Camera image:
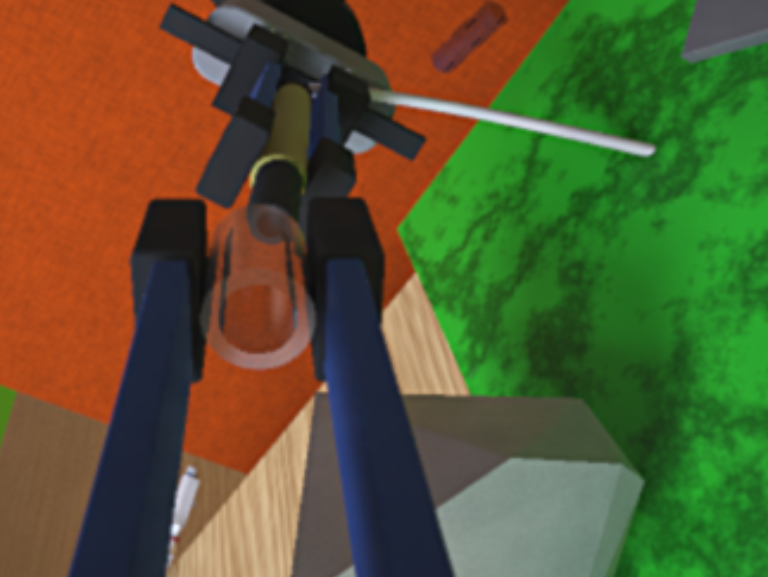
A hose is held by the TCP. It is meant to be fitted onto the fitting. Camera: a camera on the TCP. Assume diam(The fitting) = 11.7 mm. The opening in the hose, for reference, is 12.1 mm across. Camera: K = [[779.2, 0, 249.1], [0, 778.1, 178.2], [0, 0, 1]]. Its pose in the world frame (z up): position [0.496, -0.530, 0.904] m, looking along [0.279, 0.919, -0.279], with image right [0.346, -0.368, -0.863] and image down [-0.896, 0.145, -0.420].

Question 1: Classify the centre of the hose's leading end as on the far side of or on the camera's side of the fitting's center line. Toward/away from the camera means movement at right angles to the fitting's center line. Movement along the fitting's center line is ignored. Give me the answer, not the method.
camera's side

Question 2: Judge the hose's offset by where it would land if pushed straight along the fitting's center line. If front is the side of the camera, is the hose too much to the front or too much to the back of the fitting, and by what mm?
Too much to the front, 2.7 mm.

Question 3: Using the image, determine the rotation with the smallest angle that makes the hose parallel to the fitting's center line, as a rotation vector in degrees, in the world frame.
[-4, 3, -2]

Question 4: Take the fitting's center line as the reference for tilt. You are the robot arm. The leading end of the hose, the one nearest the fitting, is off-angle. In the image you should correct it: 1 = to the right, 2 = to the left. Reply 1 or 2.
1

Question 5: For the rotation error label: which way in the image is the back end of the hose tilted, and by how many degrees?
Right, 5°

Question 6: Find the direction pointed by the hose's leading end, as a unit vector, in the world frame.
[0.57, 0.81, -0.13]
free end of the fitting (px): (270, 224)
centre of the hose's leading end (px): (257, 247)
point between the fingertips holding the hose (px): (257, 257)
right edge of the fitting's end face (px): (292, 228)
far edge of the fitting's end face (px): (267, 244)
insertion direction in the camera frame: [0.09, -0.32, 0.94]
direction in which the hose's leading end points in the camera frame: [0.01, -0.34, 0.94]
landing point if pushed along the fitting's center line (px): (264, 211)
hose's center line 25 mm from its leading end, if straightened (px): (244, 313)
